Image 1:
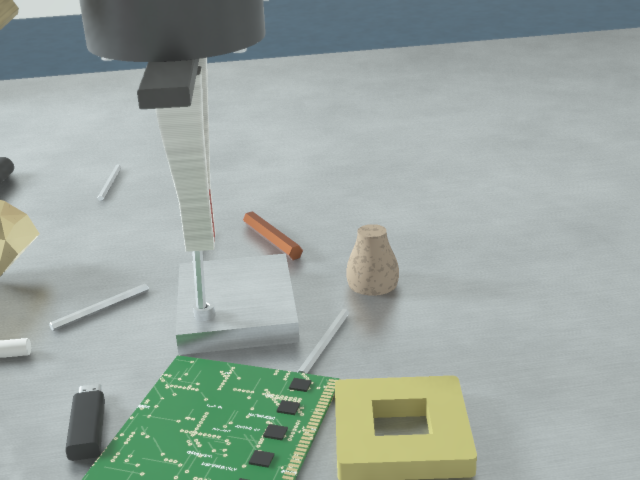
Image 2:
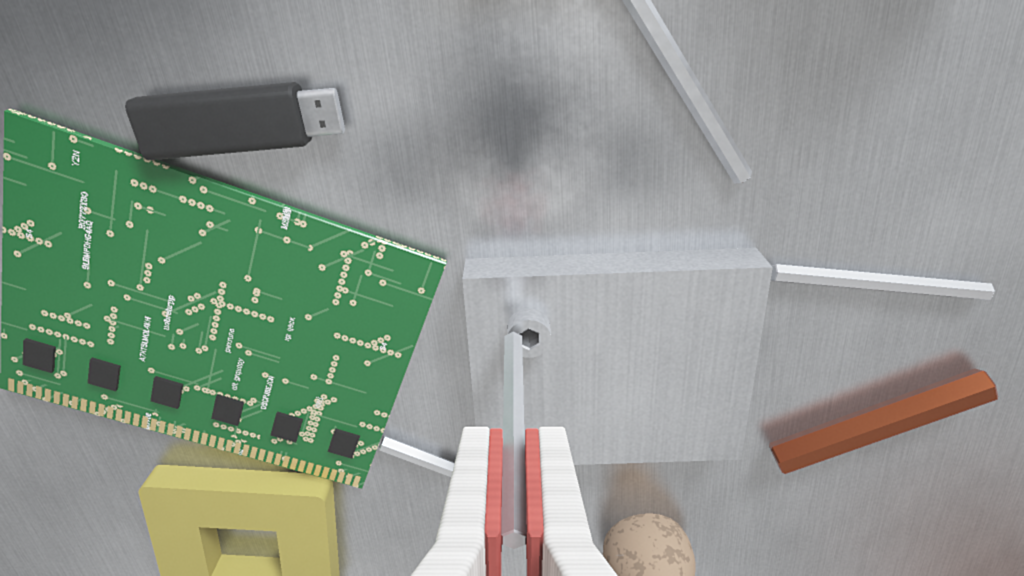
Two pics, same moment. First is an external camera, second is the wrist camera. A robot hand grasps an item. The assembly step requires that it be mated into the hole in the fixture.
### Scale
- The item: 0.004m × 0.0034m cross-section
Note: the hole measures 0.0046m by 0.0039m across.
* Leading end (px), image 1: (201, 307)
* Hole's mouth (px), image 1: (203, 305)
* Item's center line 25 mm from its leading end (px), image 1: (197, 252)
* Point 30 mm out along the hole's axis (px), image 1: (195, 240)
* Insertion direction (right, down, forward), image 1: [0.04, 0.89, 0.46]
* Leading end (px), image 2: (513, 339)
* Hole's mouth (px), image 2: (529, 339)
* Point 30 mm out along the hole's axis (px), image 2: (533, 438)
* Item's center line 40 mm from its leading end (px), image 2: (513, 497)
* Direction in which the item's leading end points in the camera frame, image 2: [0.00, -0.51, 0.86]
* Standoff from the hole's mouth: 1 mm
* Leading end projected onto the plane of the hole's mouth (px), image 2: (513, 335)
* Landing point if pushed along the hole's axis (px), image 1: (201, 309)
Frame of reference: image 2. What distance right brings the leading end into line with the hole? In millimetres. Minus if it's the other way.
3
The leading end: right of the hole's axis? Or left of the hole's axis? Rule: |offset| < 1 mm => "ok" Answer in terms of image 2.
Left
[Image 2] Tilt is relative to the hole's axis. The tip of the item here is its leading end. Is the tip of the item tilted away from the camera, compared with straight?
No
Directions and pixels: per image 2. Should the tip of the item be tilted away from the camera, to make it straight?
Yes
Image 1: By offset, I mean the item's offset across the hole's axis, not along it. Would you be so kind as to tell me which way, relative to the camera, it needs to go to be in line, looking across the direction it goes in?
Away from the camera
